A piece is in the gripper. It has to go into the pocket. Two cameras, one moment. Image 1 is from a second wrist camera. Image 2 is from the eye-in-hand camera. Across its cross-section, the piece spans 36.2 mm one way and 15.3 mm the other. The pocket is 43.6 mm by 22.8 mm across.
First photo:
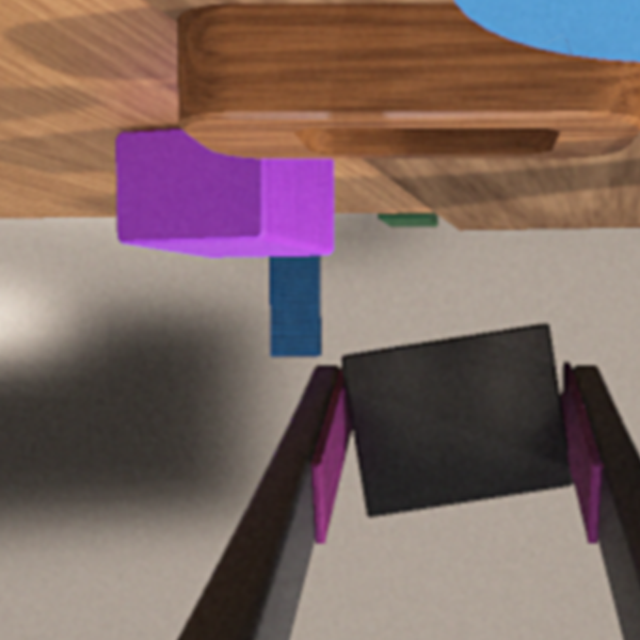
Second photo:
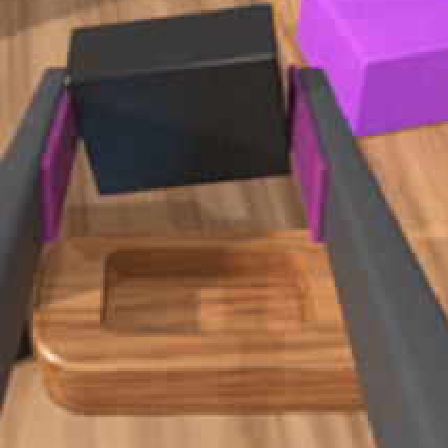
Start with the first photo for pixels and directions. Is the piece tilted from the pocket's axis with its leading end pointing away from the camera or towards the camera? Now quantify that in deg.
towards, 1°
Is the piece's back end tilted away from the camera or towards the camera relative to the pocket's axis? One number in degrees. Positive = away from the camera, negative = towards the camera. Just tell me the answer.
+1
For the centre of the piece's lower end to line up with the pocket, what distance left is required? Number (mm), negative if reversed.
+2.8
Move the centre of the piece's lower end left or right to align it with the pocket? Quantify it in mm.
left, 2.8 mm
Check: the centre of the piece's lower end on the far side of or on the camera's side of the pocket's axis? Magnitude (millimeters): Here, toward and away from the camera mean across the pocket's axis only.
far side, 4.5 mm
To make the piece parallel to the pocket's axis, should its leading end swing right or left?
right
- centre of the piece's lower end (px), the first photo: (445, 338)
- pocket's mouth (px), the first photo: (428, 142)
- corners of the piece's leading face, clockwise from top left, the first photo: (342, 355), (351, 352), (540, 323), (547, 323)
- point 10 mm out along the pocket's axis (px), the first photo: (428, 200)
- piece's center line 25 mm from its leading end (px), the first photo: (467, 476)
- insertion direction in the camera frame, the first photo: [0.00, -1.00, -0.04]
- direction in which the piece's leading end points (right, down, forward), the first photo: [-0.16, -0.99, -0.06]
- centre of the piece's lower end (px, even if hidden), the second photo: (194, 158)
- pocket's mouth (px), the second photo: (206, 288)
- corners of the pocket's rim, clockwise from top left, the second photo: (105, 247), (305, 245), (317, 333), (99, 335)
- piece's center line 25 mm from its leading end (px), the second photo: (173, 55)
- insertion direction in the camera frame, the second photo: [0.00, 0.76, 0.65]
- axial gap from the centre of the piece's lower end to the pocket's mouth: 33.6 mm
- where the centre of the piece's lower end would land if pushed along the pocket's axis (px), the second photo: (193, 271)
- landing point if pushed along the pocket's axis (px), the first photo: (445, 147)
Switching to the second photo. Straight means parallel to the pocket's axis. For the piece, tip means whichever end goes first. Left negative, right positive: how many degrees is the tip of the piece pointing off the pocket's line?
9°
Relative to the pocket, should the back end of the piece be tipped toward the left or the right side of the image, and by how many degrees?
Toward the right side, 9 degrees
